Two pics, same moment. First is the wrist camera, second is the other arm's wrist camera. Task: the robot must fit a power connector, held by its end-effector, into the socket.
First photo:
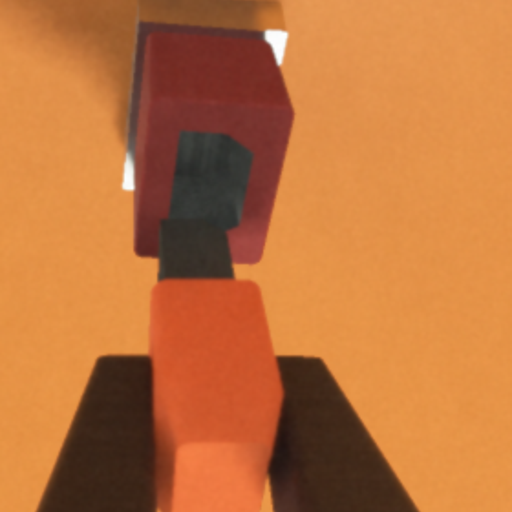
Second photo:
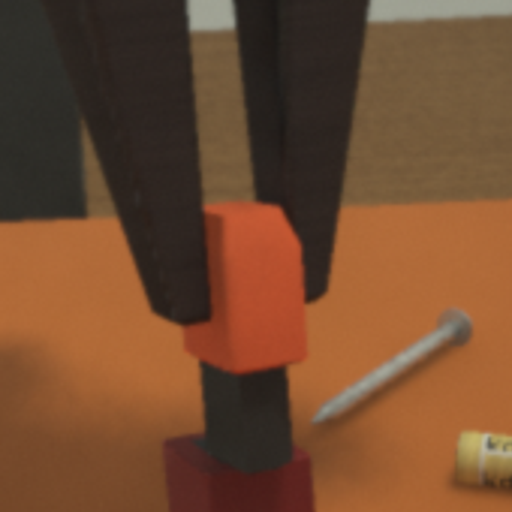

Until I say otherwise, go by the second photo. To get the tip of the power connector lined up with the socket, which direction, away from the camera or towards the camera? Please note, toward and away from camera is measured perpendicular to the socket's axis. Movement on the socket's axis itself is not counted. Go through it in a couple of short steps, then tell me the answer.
The second photo: leading end at (252, 458), socket at (233, 446)
The first photo: leading end at (190, 264), socket at (209, 188)
Let g be the gap along the axis, d the offset away from the second photo's camera, and s the offset to the right in the second photo
s ≈ 3.1 mm
In the second photo it looks -2.3 mm out along the axis: 0.96 g + 0.28 d = -2.3
In the first photo it looks 10.4 mm out along the axis: 0.53 g - 0.7 d + 0.48 s = 10.4
Solving: g = 1.1 mm, d = -11.9 mm
Final answer: Away

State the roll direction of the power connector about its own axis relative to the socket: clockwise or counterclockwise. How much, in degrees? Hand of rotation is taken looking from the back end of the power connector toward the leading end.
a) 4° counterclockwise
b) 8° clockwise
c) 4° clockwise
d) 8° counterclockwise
a

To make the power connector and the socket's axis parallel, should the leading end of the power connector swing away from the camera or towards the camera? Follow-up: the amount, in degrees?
0°

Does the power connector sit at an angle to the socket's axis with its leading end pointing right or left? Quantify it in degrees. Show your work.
Leading end at (252, 458)
30 mm back along its center line: (238, 280)
If it were straight, that would be at (235, 280)
The difference has a component of 2.9 px right
At about 6.23 px/mm, that's 2.9 / 6.23 = 0.5 mm
Its back end leans asin(0.5 / 30) = 1° that way, so its leading end points left
Final answer: 1° left

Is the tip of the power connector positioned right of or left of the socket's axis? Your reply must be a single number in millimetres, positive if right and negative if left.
3.1

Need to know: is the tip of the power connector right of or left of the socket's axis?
Right

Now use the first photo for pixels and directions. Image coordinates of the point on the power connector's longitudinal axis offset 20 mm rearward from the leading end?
(202, 356)

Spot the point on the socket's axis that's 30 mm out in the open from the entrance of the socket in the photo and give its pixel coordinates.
(228, 330)

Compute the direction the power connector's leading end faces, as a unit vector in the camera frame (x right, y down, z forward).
[-0.01, -0.67, 0.75]

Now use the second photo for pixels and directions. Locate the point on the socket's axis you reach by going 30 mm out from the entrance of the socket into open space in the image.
(216, 276)

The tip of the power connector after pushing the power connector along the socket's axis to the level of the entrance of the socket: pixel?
(253, 465)

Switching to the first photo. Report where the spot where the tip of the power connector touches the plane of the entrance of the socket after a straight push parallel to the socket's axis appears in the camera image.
(190, 259)

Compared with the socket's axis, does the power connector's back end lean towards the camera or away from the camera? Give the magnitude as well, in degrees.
0°
